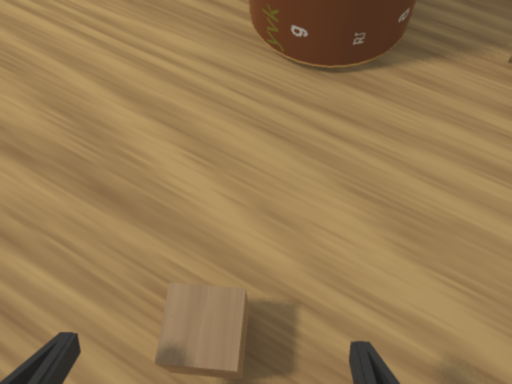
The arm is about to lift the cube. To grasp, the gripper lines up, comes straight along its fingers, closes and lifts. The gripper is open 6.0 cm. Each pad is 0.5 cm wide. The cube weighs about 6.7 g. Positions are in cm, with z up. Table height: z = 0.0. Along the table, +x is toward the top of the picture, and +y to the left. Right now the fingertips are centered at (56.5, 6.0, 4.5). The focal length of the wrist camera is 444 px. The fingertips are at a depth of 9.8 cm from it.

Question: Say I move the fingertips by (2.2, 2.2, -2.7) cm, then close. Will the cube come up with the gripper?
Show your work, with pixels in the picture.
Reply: Open fingertips: (56, 282) and (254, 287)
Their height above the table: 1.8 cm
Way in: clear.
The fingers overlap it by 1.0 cm from their tips.
Width at the pads: 2.3 cm
Once gripped, the pads press on it about 10° from head-on.
Weight: about 6.7 g
Center of mass: (206, 332)
The pads can hold that.
Answer: Yes
